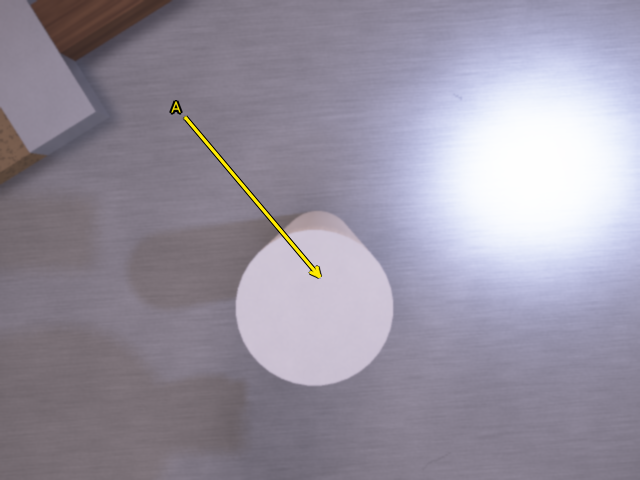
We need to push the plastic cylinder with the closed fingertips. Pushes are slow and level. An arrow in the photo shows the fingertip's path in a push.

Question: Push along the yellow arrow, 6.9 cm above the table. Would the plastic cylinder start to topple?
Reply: Yes.
